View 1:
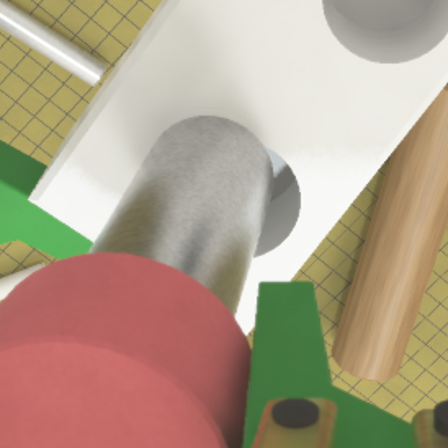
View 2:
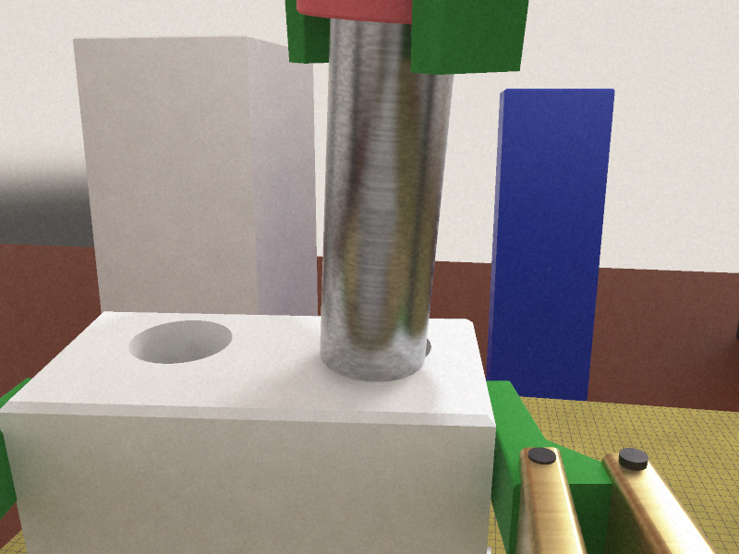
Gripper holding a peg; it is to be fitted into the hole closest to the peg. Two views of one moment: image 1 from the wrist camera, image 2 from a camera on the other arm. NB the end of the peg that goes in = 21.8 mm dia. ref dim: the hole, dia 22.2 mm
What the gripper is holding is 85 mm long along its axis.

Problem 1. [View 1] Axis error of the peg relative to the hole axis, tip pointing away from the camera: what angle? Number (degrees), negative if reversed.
-2

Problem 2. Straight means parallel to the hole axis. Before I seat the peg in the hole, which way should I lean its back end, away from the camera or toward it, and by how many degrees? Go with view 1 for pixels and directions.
Toward the camera, by 2 degrees.

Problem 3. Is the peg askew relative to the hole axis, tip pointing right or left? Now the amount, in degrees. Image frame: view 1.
4 degrees right

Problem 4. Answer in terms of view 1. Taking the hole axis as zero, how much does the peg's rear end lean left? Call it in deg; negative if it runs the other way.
4

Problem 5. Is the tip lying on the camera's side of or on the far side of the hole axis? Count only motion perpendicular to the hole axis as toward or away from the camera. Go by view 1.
camera's side
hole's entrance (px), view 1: (236, 200)
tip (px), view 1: (209, 176)
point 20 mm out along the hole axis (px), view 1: (228, 248)
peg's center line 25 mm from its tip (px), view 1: (182, 237)
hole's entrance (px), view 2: (379, 345)
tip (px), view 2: (372, 353)
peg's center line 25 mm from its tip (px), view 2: (379, 240)
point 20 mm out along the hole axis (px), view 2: (380, 257)
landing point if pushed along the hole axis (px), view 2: (372, 358)
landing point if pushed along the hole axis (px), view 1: (210, 174)

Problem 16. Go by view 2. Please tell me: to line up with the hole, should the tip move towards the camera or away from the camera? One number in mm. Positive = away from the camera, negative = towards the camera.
6.2

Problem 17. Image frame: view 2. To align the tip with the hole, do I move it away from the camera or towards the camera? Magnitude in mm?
6.2 mm away
